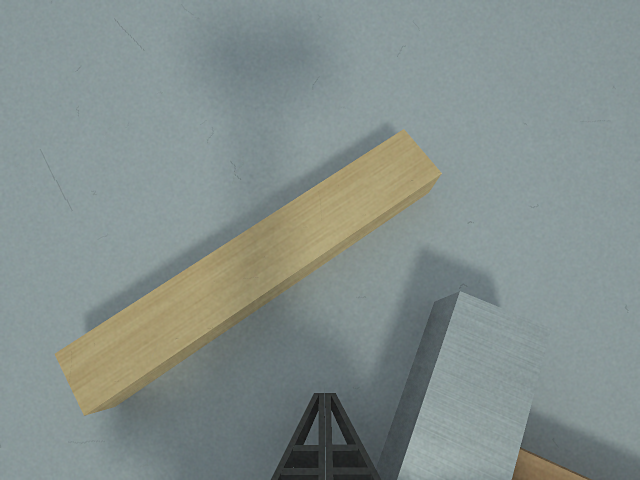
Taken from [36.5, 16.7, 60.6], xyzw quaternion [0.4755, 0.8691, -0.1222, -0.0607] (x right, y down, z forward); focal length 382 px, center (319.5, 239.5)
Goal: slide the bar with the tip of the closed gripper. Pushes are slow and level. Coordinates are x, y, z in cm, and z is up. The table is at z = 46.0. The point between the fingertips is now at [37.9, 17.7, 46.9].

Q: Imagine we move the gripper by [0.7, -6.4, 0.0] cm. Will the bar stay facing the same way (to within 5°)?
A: No.
